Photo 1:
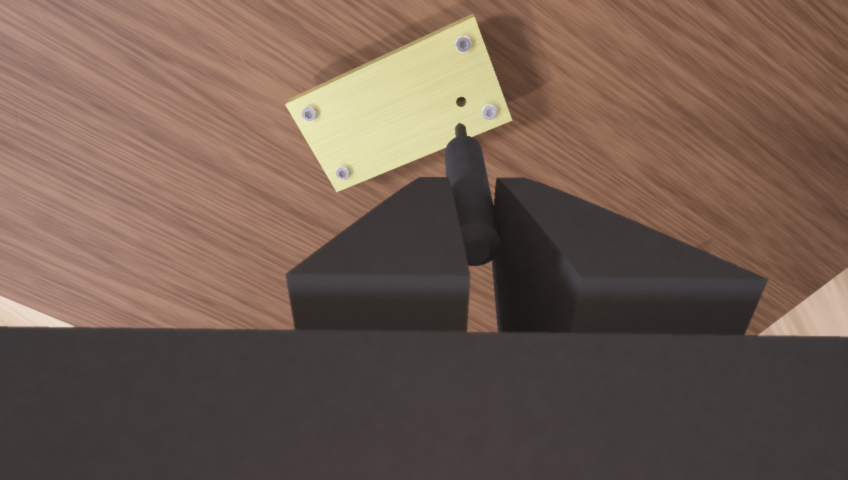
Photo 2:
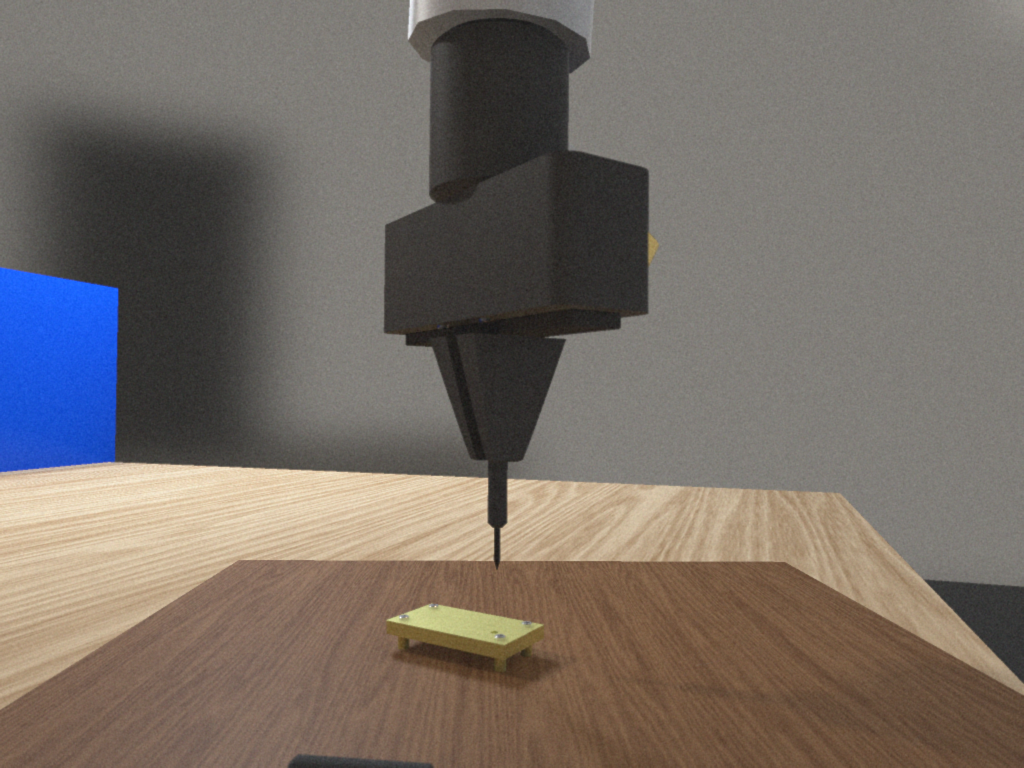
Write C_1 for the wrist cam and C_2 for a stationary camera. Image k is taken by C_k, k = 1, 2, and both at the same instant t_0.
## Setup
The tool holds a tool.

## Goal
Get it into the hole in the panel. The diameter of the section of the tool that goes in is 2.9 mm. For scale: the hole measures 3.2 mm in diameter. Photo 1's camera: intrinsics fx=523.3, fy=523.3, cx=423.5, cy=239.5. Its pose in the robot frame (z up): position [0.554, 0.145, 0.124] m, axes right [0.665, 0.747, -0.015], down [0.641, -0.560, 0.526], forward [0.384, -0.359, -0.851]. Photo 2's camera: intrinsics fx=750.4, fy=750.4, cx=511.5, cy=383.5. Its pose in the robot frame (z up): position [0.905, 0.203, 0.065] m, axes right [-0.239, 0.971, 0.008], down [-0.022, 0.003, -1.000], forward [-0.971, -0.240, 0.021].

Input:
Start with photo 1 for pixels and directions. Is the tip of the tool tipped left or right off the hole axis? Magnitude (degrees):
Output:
0 degrees

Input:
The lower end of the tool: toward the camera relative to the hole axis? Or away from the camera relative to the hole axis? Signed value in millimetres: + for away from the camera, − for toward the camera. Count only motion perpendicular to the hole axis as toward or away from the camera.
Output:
-2.4

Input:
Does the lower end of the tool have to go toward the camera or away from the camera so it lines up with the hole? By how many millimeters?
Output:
away, 2.4 mm

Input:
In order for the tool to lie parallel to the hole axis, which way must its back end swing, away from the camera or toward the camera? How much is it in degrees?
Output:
0 degrees
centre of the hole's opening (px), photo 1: [461, 101]
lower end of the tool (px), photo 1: [459, 123]
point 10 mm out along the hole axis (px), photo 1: [462, 112]
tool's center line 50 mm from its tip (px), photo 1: [471, 217]
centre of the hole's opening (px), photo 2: [494, 632]
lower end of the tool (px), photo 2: [496, 569]
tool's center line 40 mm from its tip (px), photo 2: [497, 476]
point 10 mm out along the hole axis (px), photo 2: [494, 608]
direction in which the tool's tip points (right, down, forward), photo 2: [-0.01, 1.00, -0.02]
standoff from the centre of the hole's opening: 25.7 mm
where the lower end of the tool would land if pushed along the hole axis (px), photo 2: [496, 630]
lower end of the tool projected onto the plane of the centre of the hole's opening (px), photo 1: [456, 94]

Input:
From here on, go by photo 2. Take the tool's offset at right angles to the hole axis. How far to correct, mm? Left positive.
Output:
0.9 mm

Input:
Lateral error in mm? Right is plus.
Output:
0.9 mm

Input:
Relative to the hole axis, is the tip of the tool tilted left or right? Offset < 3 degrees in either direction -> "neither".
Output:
neither
